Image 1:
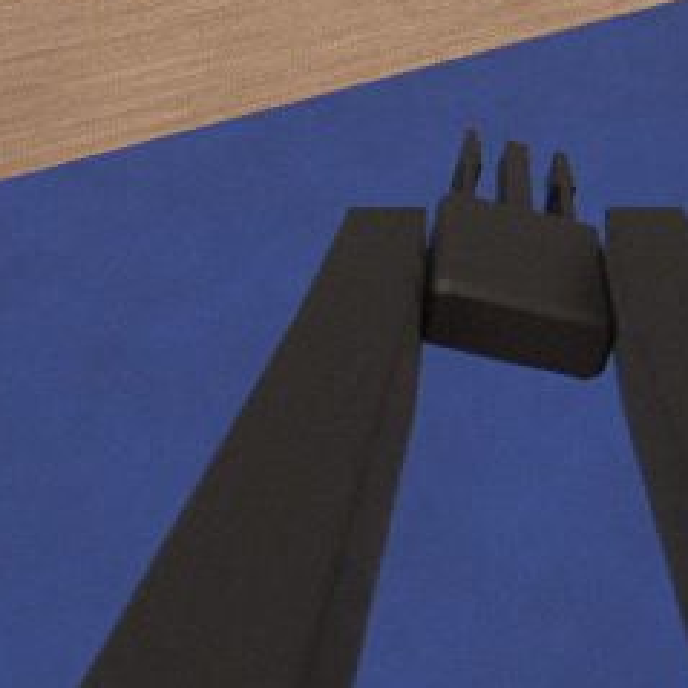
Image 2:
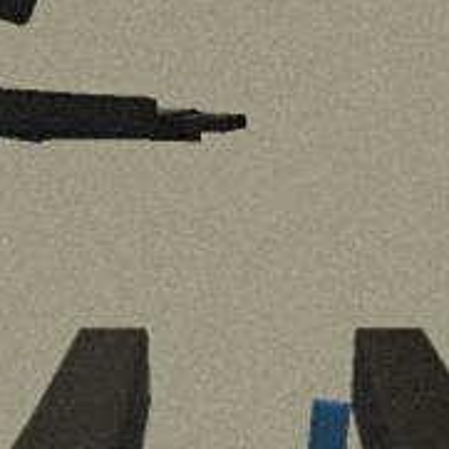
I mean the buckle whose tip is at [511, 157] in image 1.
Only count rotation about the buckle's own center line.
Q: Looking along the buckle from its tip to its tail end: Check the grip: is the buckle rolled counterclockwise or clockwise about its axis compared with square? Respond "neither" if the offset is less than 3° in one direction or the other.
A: Counterclockwise

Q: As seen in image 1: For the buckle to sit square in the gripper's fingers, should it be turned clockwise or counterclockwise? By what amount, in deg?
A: Counterclockwise, 15°

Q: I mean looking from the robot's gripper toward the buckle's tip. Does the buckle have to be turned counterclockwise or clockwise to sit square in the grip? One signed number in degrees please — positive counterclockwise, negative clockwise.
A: 15
